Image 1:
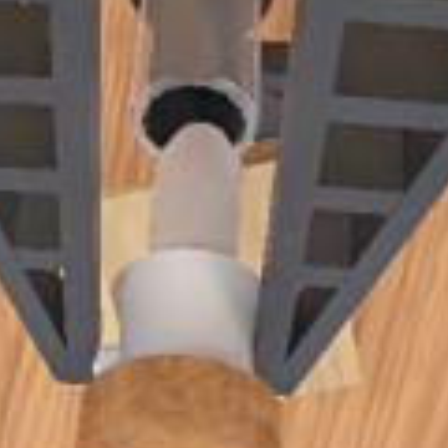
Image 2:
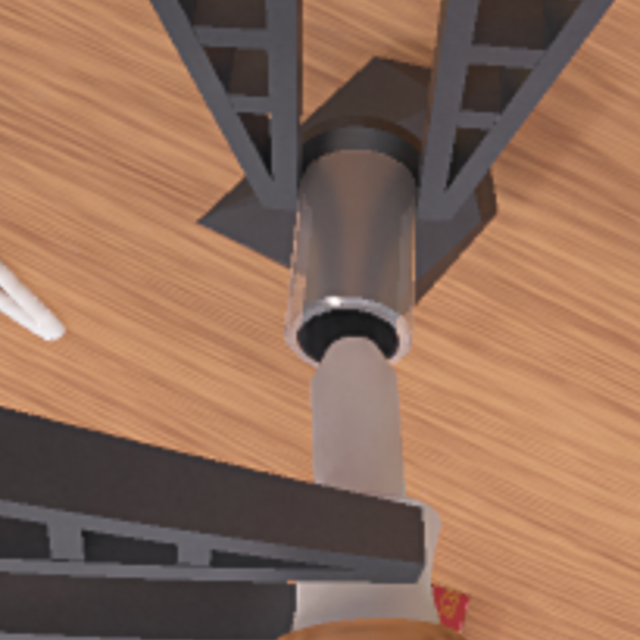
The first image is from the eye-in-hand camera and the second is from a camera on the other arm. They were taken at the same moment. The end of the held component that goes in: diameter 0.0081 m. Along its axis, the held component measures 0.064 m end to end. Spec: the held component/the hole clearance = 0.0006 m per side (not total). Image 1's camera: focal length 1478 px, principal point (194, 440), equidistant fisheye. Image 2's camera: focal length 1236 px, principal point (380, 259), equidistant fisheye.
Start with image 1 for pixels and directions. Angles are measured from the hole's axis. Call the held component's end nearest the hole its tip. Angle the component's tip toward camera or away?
away

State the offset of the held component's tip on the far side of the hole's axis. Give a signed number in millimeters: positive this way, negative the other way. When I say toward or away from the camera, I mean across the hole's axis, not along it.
0.4

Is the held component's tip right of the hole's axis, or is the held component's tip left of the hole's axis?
Right

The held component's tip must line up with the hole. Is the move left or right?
Left
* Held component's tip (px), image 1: (201, 139)
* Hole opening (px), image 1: (193, 123)
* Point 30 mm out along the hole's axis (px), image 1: (180, 370)
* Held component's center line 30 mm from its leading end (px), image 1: (181, 408)
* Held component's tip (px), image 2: (353, 350)
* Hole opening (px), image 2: (348, 340)
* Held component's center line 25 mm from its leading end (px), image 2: (364, 597)
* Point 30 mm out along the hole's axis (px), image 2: (329, 633)
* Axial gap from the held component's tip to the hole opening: 1.7 mm
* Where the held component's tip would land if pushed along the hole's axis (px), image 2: (353, 336)
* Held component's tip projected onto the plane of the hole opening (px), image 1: (201, 127)
